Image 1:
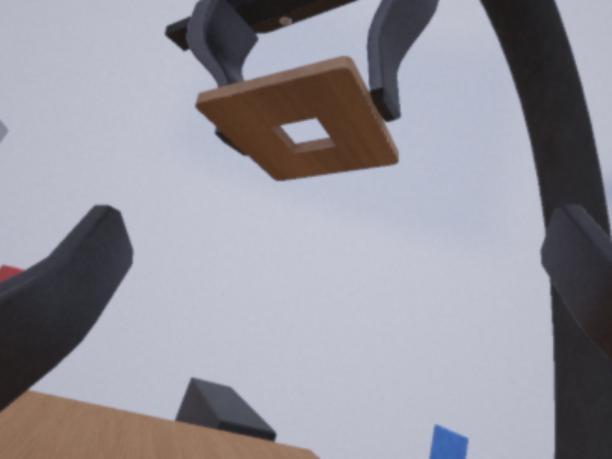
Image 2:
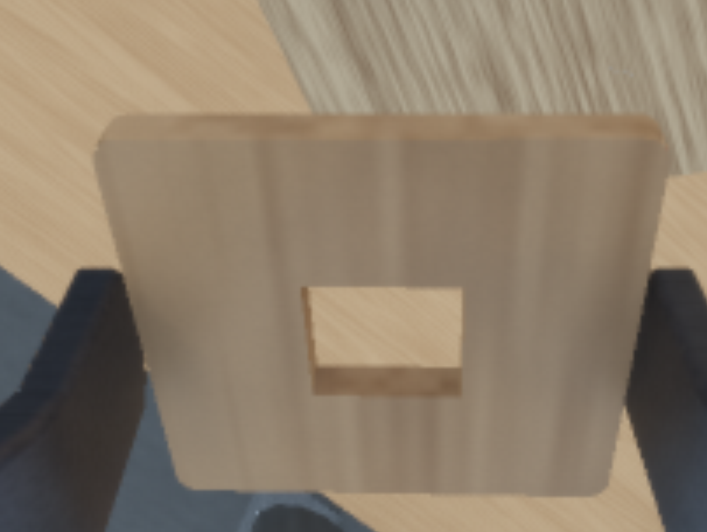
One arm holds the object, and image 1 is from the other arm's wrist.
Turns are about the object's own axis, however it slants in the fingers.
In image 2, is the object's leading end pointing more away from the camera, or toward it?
Away

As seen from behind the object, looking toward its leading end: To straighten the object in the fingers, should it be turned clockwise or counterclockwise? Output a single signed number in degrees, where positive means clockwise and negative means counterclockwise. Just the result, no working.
+2
